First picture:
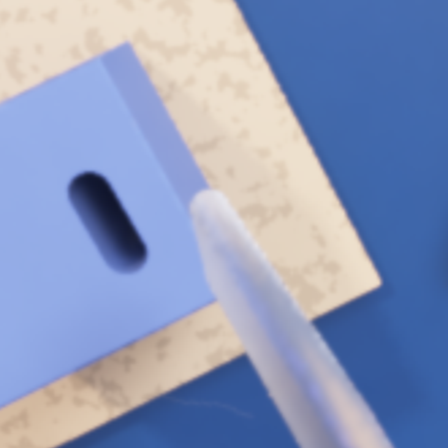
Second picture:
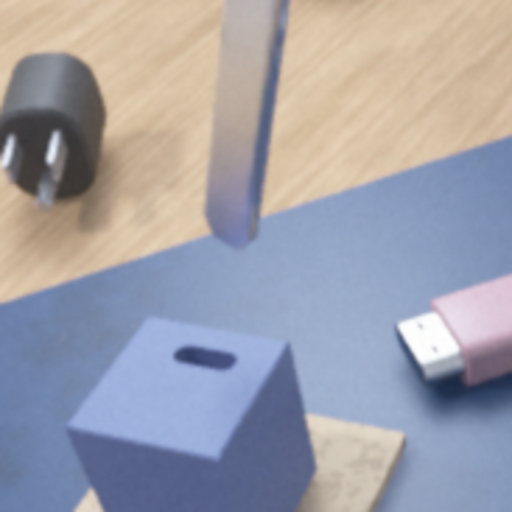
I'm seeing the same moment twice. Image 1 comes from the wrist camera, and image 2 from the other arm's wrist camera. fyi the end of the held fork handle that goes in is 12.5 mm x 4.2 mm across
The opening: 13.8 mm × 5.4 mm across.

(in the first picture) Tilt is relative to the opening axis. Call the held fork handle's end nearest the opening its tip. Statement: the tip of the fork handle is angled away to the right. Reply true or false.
false
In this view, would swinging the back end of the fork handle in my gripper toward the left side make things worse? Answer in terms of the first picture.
No
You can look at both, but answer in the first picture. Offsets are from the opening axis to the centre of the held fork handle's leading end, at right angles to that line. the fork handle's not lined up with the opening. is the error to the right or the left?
to the right
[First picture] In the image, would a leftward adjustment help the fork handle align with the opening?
Yes
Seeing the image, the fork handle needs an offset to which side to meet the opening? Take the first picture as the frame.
The left
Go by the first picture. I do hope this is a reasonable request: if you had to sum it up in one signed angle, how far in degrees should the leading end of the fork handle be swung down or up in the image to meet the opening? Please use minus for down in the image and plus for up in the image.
-10.6°
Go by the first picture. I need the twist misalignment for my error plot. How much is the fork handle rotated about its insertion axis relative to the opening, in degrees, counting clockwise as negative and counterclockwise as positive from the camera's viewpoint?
-15.4°
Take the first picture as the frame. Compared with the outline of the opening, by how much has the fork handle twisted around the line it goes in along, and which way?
Clockwise, 15.4°.
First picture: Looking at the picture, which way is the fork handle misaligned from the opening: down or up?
Up
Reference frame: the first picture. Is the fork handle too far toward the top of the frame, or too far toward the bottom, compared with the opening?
Too far toward the top
